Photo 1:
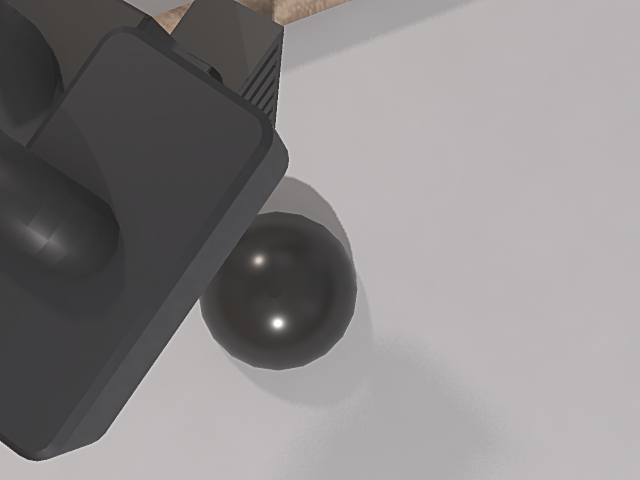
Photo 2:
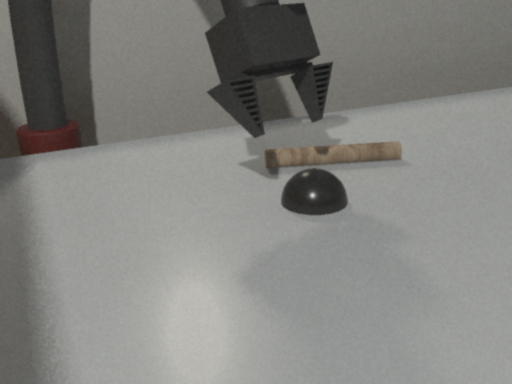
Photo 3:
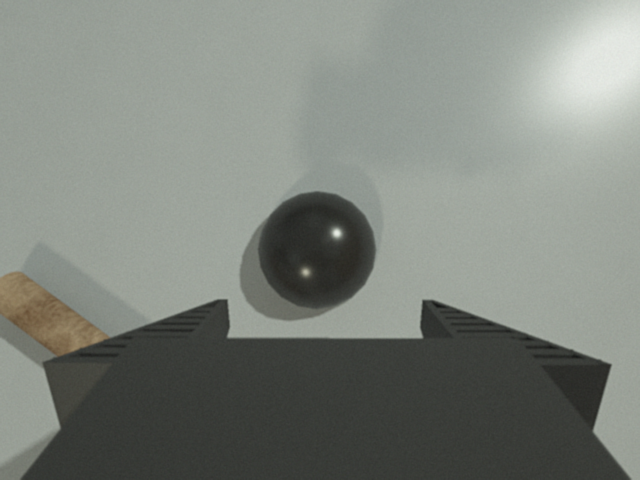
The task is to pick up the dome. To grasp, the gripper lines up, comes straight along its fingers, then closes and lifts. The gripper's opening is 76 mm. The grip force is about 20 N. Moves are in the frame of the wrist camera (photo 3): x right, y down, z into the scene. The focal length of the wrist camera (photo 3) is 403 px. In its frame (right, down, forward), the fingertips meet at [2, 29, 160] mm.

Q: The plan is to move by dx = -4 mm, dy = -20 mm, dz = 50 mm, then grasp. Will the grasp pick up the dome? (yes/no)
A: no
